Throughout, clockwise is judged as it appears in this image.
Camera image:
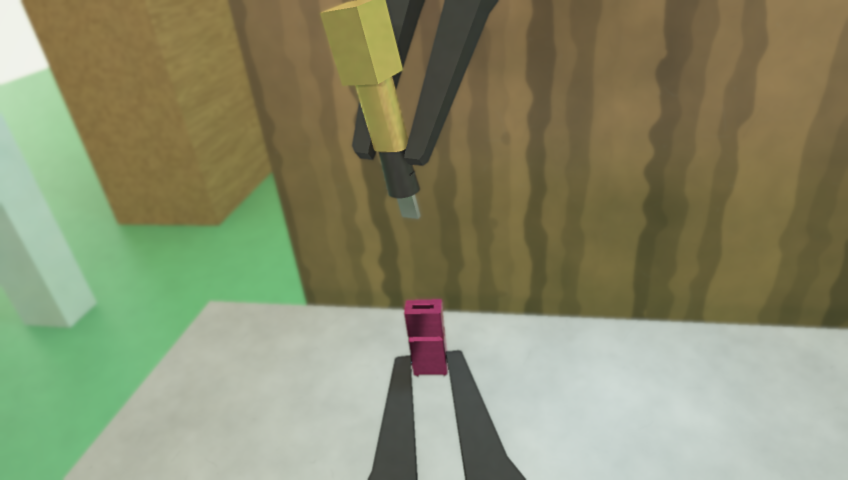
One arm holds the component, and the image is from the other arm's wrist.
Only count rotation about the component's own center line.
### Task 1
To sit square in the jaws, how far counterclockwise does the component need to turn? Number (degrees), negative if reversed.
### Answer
14

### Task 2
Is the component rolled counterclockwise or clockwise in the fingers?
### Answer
clockwise
